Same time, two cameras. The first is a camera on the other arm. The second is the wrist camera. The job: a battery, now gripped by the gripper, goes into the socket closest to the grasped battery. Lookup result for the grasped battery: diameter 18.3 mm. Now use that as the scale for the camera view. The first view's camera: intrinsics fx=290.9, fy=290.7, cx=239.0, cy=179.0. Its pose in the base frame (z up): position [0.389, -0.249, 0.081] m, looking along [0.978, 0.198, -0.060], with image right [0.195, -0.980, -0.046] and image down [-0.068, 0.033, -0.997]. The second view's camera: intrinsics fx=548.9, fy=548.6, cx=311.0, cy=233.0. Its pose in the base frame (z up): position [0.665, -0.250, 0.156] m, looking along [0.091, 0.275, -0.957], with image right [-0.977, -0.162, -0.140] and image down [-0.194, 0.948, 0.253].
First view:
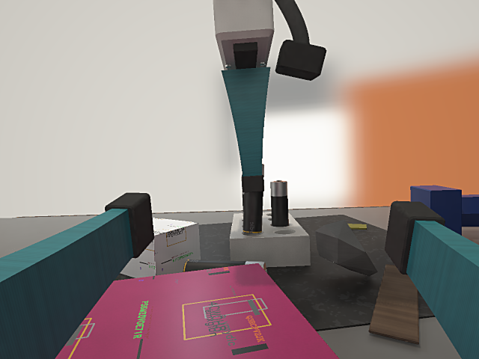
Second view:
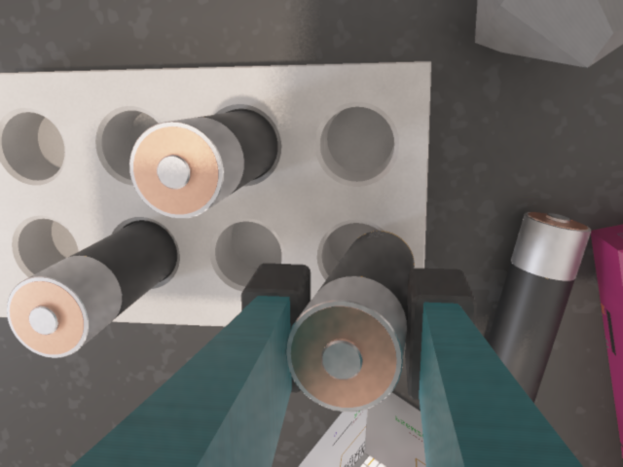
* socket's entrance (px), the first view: (252, 232)
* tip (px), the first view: (252, 231)
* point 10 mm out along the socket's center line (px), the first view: (252, 222)
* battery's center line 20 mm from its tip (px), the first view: (253, 210)
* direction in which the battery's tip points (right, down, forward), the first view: [-0.04, 1.00, -0.01]
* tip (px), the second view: (379, 263)
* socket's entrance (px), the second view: (356, 258)
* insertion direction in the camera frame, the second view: [0.14, -0.25, 0.96]
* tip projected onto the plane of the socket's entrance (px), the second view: (380, 261)
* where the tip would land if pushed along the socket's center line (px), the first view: (252, 234)
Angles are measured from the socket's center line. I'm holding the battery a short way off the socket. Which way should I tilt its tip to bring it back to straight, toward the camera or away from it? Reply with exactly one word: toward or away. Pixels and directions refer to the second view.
toward
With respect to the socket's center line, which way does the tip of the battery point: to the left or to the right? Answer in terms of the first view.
left
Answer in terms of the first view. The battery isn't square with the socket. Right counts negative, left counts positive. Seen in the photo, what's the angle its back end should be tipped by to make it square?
4.7°
